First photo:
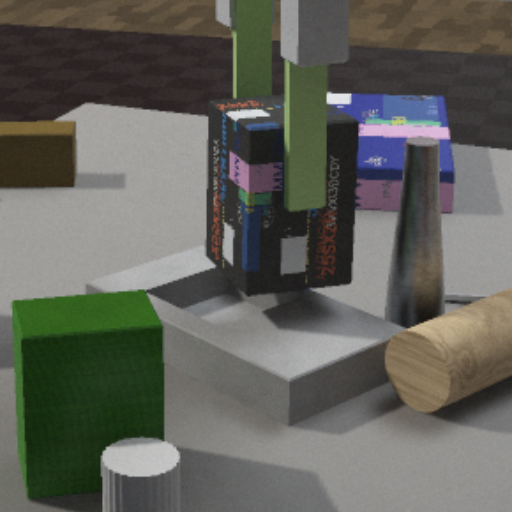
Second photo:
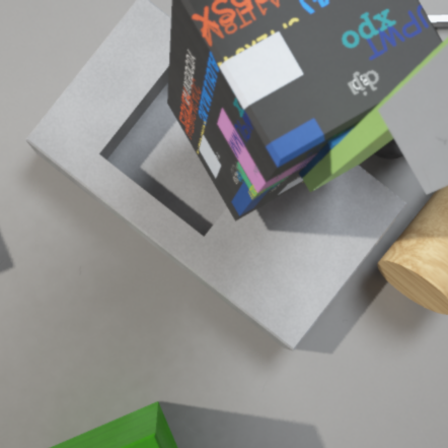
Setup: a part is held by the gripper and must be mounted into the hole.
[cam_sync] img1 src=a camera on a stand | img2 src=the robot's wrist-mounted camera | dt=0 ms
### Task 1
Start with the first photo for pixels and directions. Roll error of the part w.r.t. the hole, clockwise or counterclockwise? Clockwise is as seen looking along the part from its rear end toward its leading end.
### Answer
clockwise
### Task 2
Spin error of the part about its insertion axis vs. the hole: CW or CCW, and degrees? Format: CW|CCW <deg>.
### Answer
CW 22
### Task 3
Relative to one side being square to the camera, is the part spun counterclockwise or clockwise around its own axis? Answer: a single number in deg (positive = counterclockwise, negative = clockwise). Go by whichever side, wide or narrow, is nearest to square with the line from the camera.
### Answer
24
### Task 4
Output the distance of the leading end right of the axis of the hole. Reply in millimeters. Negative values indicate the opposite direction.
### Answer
18.8
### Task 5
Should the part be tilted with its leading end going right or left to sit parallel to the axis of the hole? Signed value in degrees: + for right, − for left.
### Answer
1
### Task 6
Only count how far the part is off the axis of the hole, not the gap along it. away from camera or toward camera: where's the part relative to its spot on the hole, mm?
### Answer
toward camera, 1.5 mm
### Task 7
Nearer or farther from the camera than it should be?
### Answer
nearer
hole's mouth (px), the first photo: x=223, y=293
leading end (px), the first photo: x=276, y=271
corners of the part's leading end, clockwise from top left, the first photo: x=209, y=258, x=303, y=248, x=347, y=284, x=247, y=296
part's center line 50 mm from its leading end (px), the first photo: x=281, y=134
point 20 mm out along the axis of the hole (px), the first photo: x=223, y=240
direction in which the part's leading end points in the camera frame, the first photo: [0.00, 0.96, 0.27]
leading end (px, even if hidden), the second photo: x=259, y=130
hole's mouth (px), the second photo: x=192, y=143
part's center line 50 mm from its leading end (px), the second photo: x=303, y=46
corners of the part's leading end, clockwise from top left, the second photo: x=171, y=105, x=282, y=43, x=346, y=154, x=236, y=217
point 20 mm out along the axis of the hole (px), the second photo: x=196, y=121
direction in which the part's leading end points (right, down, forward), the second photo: [-0.03, 0.03, 1.00]
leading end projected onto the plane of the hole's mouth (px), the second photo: x=254, y=140
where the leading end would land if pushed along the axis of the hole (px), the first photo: x=276, y=296
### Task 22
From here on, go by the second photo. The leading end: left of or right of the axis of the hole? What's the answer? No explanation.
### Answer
right
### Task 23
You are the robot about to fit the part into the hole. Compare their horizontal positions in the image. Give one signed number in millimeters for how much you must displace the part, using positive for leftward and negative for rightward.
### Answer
+17.5 mm
